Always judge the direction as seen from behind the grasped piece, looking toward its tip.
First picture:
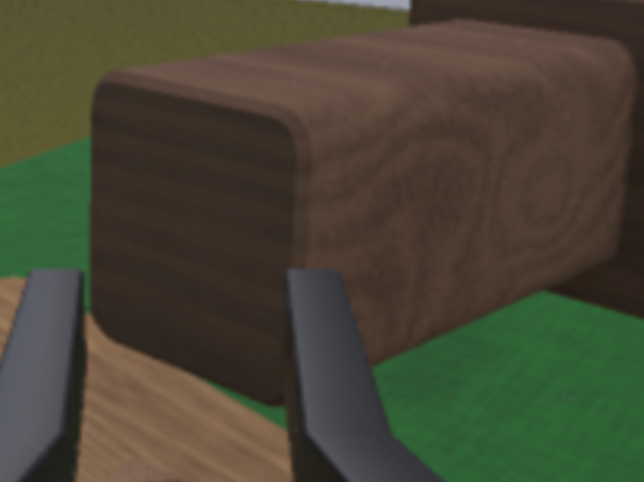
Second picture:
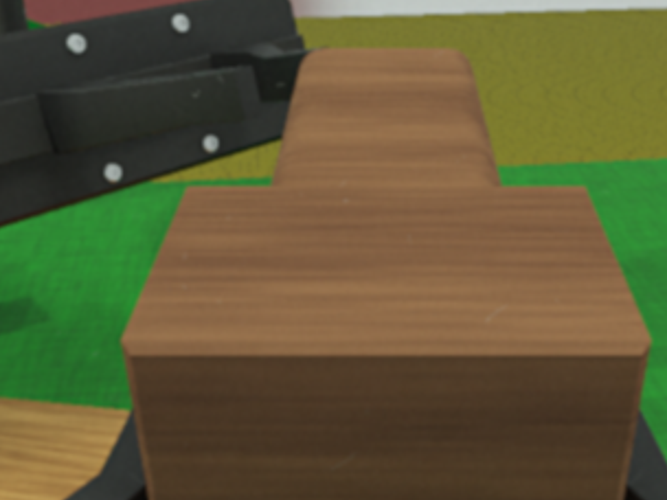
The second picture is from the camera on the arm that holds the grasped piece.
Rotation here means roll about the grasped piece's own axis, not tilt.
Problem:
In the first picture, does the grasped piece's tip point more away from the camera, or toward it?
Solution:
Toward
